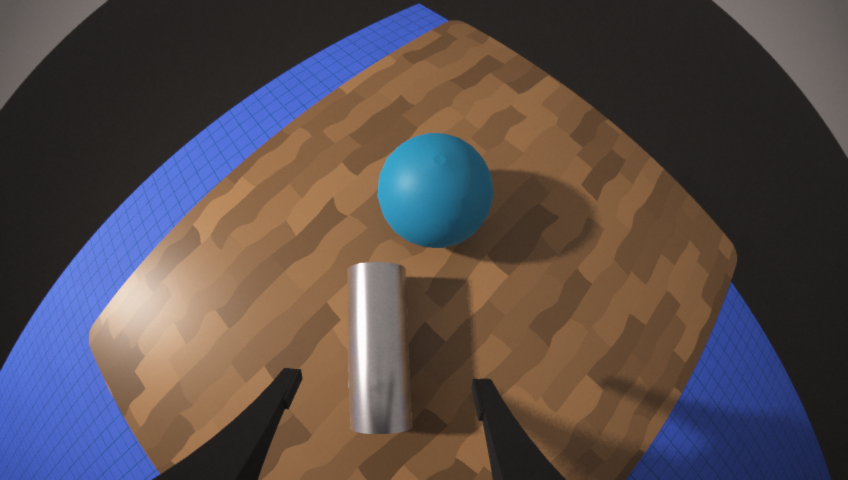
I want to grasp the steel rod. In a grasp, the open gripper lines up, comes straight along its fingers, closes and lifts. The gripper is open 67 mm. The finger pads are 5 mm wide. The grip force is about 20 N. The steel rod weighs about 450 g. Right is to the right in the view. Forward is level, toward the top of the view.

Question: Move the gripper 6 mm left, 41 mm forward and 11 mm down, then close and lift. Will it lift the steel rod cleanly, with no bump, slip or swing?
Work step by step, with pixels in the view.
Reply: Open fingertips: [302, 279] and [452, 286]
Their height above the table: 42 mm
Way in: clear.
Between the pads: nothing. They close 12 mm short of it.
Answer: No

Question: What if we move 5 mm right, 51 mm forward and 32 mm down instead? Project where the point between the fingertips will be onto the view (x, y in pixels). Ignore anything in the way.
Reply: [402, 274]

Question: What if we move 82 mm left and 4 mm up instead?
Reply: [197, 362]
